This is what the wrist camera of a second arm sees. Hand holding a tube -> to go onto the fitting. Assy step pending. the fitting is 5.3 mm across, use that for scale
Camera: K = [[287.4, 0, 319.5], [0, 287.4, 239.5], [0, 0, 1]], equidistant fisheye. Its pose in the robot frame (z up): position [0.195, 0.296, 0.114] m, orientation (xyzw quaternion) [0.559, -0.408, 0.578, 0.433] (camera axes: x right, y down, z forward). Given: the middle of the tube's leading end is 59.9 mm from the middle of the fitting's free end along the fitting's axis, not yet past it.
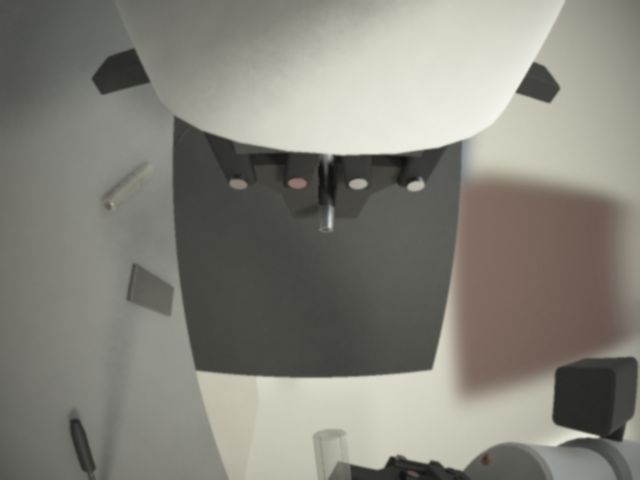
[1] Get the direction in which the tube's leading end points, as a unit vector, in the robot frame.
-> [1.00, -0.01, -0.10]

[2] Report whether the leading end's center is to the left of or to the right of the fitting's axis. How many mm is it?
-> right, 1.1 mm

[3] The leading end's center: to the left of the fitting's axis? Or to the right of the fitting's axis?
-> right

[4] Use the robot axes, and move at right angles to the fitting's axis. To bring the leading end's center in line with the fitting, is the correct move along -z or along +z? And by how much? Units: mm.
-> -z, 1.2 mm

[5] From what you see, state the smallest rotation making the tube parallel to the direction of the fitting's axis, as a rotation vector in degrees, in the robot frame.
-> [0, -6, 1]

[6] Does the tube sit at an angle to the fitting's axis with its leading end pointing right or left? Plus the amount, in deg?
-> left, 5.9°

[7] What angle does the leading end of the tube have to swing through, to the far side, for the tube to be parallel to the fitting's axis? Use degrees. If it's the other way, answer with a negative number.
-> -0.4

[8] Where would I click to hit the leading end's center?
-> (329, 434)

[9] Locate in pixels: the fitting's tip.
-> (325, 229)

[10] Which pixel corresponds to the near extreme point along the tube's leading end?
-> (329, 439)

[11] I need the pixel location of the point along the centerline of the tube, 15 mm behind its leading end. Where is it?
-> (334, 476)

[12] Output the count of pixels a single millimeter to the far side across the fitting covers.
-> 1.1

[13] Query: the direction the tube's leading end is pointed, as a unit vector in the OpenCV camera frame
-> [-0.10, -0.95, 0.30]

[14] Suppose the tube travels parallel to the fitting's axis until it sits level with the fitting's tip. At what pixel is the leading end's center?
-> (329, 230)

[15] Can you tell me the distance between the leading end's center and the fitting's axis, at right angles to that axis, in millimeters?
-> 1.5 mm
